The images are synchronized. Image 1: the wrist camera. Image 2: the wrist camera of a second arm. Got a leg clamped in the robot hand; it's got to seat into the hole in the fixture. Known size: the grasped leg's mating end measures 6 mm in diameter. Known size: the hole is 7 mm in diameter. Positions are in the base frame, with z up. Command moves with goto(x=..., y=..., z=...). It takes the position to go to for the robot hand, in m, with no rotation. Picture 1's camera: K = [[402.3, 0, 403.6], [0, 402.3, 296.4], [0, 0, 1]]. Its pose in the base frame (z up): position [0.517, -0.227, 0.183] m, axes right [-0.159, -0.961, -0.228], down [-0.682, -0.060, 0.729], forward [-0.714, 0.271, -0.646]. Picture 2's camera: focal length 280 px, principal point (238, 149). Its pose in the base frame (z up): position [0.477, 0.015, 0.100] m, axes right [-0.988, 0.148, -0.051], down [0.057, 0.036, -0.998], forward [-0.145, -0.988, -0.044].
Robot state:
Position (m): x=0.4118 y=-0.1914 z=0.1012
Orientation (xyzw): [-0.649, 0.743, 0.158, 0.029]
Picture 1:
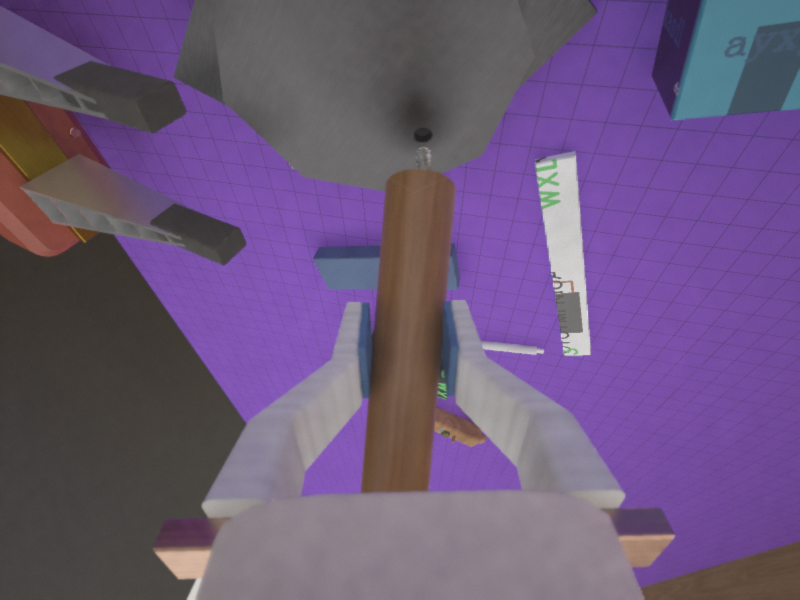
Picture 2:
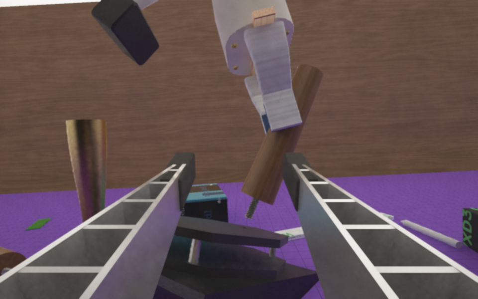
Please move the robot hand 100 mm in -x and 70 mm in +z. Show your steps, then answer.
Now at x=0.4118 y=-0.1914 z=0.1012
Move by x=-0.1000 y=0.0000 z=0.0700
x: 0.4118 - 0.1000 = 0.3118
y: -0.1914 + 0.0000 = -0.1914
z: 0.1012 + 0.0700 = 0.1712
So: goto(x=0.3118, y=-0.1914, z=0.1712)
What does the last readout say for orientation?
[-0.649, 0.743, 0.158, 0.029]
